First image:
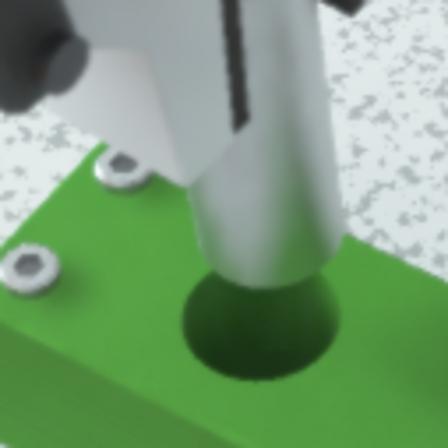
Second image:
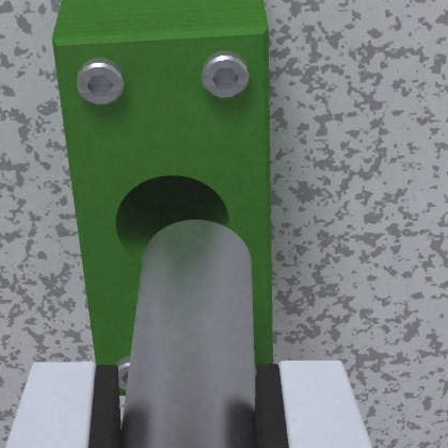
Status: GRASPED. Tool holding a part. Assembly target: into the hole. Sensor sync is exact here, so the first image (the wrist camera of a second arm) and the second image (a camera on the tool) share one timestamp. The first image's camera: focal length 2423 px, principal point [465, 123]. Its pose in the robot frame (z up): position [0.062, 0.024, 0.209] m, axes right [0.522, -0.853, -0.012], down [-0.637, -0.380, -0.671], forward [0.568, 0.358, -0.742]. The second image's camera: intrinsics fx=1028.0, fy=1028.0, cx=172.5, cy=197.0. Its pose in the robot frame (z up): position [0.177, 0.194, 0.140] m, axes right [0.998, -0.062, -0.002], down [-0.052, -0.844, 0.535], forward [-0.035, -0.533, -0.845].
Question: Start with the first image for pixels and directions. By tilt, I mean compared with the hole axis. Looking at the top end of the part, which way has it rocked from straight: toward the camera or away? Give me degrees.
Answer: Toward the camera, 2°
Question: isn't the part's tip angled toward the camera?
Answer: no
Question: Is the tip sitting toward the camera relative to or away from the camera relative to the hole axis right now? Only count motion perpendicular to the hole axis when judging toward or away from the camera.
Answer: Away
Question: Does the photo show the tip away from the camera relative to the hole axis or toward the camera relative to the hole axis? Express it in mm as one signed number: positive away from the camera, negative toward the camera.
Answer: 2.5
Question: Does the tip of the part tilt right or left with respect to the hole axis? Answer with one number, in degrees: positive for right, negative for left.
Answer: 2
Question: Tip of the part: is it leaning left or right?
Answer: Right.
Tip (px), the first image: [270, 228]
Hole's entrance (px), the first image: [261, 316]
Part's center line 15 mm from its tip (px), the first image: [254, 125]
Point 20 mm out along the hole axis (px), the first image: [244, 180]
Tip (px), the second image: [196, 265]
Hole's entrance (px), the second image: [172, 224]
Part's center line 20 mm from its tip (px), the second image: [191, 372]
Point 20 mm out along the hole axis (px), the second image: [172, 317]
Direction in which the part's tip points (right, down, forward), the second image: [0.05, -0.54, 0.84]
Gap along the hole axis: 9.9 mm
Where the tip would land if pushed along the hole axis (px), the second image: [195, 221]
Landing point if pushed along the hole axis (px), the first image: [278, 293]
